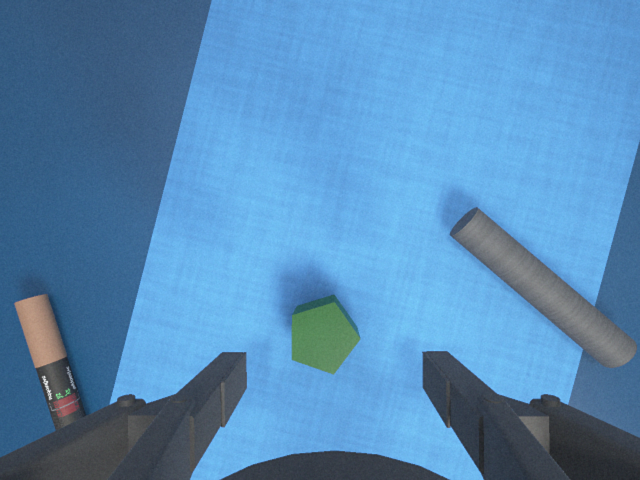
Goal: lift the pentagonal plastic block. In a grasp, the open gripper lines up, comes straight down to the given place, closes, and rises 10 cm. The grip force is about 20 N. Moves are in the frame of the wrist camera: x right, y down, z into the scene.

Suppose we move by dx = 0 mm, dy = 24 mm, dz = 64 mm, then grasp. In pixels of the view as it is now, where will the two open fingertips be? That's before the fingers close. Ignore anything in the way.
[268, 372] and [391, 371]

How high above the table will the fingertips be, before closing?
9 mm

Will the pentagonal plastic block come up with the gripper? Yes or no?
No
